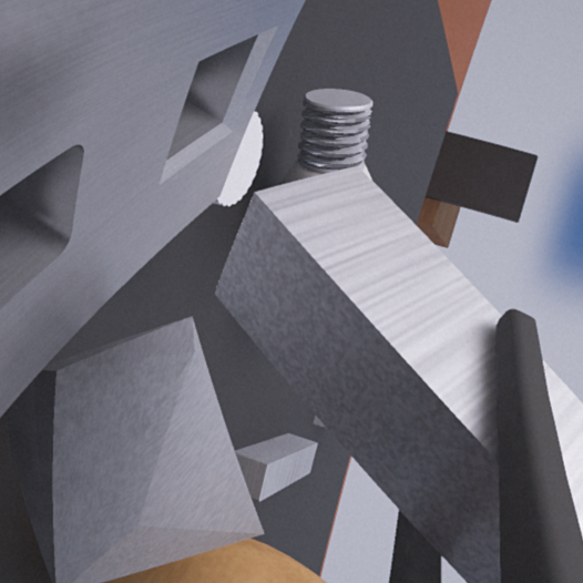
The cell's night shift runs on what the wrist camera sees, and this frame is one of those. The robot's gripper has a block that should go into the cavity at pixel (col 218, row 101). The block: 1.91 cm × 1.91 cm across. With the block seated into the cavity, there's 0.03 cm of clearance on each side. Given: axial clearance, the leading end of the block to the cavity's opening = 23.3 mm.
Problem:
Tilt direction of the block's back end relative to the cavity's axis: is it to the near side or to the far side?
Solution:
Near side
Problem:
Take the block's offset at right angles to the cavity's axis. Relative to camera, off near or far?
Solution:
Near
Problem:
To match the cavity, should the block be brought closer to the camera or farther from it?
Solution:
Farther
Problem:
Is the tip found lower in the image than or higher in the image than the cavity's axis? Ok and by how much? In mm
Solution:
Lower, 11 mm
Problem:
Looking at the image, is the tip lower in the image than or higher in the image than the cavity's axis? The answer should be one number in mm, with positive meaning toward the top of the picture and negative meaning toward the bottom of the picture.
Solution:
-11
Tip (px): (283,226)
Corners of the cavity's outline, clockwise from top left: (202,68), (268,37), (230,127), (168,171)
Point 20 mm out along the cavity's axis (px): (316,161)
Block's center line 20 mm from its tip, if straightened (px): (401,301)
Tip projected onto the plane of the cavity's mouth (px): (154,145)
